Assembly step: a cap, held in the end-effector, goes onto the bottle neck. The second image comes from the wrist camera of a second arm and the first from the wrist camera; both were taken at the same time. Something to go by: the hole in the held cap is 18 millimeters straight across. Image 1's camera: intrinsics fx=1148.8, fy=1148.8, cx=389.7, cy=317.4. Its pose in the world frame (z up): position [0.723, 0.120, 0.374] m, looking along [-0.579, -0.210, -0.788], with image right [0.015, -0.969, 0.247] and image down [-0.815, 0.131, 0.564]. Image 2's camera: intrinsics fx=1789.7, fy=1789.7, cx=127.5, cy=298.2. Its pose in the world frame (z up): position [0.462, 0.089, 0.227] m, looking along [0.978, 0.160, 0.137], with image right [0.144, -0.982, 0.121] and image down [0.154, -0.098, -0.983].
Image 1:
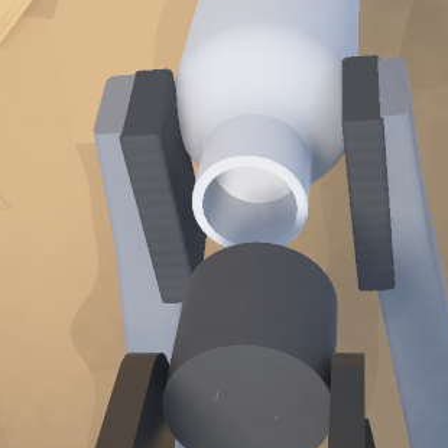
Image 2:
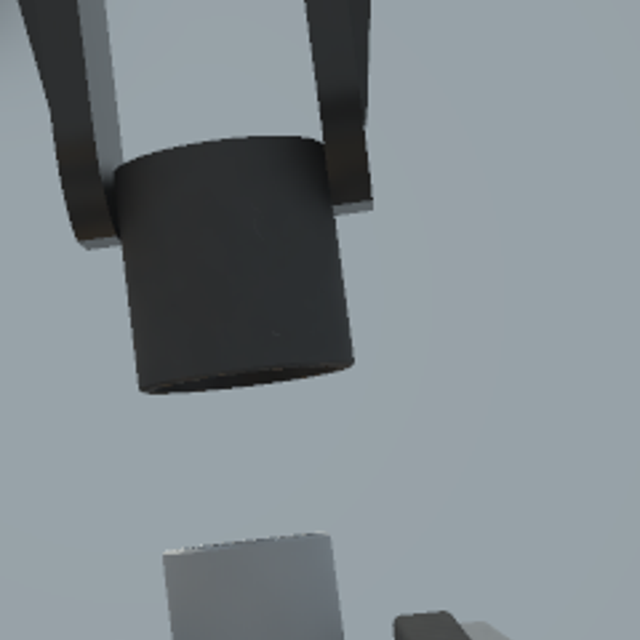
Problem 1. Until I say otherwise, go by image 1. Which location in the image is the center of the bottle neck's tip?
[250, 207]
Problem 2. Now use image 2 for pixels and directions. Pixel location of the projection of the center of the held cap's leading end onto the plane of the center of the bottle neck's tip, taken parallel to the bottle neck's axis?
[267, 540]
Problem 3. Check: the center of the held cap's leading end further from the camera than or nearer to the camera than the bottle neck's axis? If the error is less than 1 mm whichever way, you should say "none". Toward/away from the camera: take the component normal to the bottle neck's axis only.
Nearer
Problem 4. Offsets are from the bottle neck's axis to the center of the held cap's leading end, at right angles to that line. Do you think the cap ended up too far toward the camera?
Yes
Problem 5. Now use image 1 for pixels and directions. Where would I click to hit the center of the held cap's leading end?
[261, 304]
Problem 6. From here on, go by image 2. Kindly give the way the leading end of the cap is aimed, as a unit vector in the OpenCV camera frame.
[0.12, 0.99, -0.12]
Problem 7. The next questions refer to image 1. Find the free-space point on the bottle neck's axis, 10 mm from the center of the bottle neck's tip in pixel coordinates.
[244, 246]
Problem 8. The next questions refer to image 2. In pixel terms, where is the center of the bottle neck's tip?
[245, 541]
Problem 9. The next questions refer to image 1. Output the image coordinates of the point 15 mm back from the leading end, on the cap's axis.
[252, 376]
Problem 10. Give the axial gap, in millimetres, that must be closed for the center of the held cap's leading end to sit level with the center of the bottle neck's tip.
15.4 mm
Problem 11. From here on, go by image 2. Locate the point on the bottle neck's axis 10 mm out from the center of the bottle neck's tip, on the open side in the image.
[232, 440]
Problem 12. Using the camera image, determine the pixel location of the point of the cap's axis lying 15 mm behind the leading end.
[227, 226]
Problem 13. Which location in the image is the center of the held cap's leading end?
[246, 379]
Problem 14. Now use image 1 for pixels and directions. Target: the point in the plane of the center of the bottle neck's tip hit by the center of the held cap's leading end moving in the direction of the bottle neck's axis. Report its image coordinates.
[269, 240]
